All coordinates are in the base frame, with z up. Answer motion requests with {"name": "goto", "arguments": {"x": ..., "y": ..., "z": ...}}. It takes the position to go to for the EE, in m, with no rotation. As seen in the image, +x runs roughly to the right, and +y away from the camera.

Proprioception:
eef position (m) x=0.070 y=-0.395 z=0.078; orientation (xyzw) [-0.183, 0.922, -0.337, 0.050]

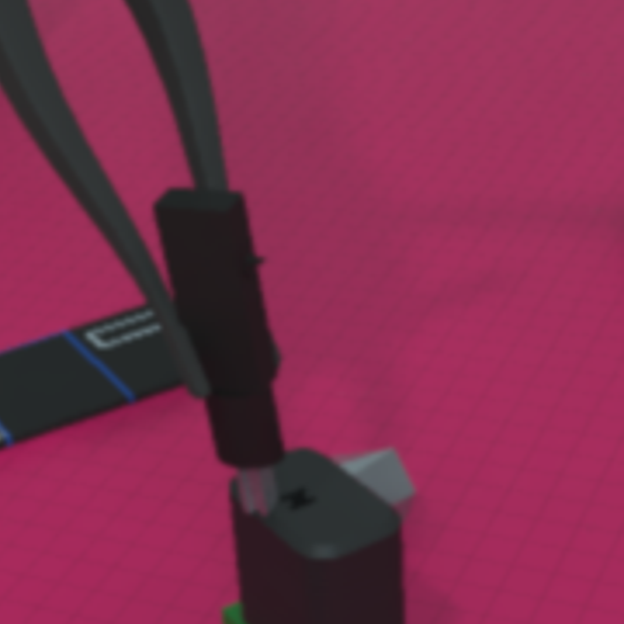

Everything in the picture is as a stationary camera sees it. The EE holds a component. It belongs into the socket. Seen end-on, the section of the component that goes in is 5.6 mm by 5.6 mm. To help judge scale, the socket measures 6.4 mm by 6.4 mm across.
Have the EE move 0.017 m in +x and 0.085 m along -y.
{"name": "goto", "arguments": {"x": 0.087, "y": -0.480, "z": 0.078}}
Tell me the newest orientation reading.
[-0.183, 0.922, -0.337, 0.050]
